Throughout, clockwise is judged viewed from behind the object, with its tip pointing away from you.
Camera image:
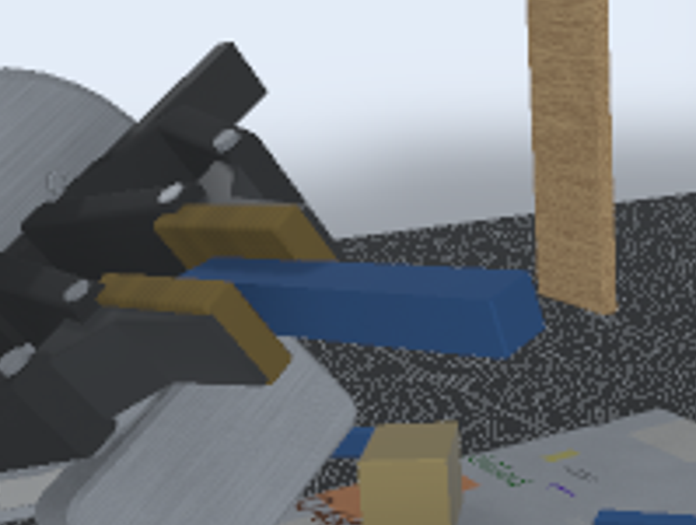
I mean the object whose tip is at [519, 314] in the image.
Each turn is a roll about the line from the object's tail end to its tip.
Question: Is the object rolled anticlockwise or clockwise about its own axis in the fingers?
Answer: anticlockwise
